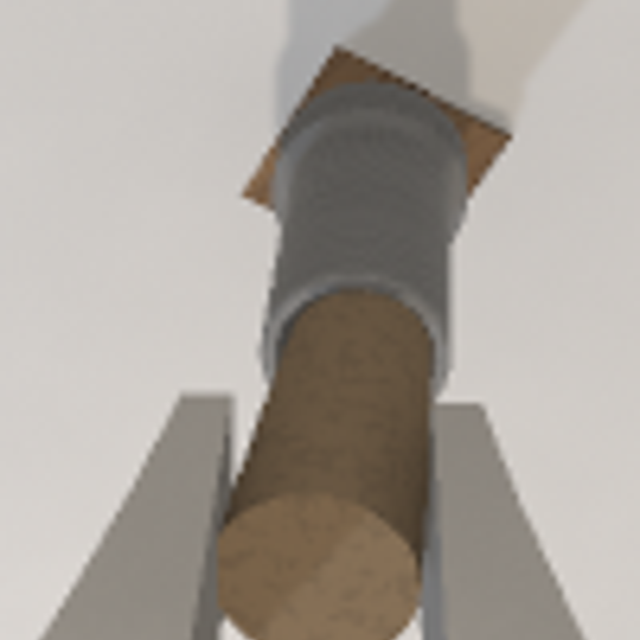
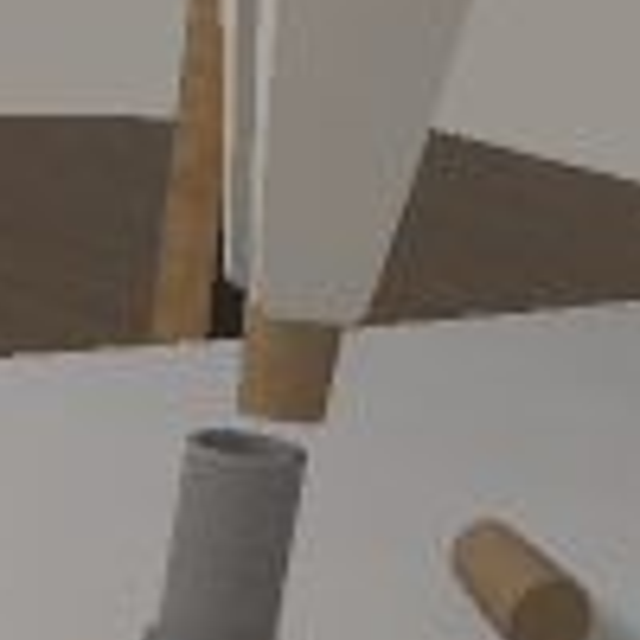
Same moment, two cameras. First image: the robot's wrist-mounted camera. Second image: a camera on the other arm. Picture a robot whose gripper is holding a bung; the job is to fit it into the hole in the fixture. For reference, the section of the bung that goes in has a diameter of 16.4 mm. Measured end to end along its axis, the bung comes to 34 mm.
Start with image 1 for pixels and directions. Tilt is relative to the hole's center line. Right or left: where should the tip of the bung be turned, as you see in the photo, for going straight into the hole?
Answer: left
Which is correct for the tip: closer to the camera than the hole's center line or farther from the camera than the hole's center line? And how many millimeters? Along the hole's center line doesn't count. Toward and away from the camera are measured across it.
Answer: 4.5 mm closer
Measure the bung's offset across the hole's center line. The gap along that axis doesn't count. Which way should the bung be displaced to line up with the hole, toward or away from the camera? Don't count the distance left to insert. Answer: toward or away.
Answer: away
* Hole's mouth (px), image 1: (355, 358)
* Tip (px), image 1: (361, 352)
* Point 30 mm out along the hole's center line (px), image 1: (338, 551)
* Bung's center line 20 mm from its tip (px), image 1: (336, 477)
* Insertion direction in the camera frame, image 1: [0.02, -0.42, 0.91]
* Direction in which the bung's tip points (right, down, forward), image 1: [0.08, -0.42, 0.91]
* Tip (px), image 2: (280, 415)
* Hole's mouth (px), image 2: (247, 444)
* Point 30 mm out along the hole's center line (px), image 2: (275, 262)
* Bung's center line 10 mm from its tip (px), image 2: (288, 354)
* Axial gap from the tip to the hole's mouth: 5.6 mm
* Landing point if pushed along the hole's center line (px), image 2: (274, 448)
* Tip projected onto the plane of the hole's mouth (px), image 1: (363, 322)
